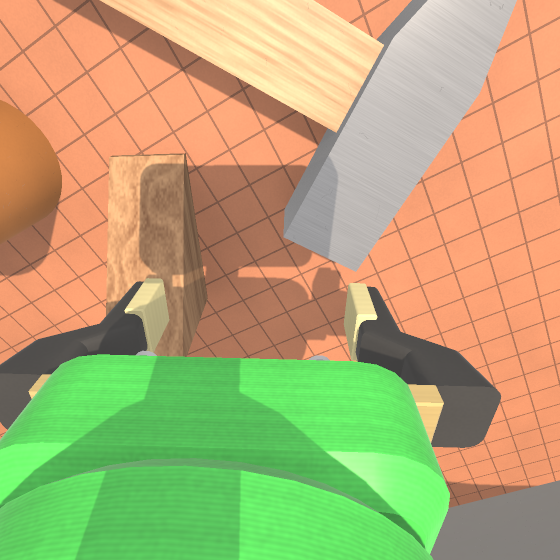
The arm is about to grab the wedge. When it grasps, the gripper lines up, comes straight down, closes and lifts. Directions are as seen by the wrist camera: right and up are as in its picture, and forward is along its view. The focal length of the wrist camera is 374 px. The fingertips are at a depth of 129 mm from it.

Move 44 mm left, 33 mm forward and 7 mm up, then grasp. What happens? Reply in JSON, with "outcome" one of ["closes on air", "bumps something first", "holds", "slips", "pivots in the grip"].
{"outcome": "holds"}

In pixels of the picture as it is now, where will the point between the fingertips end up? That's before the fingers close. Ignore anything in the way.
(160, 280)
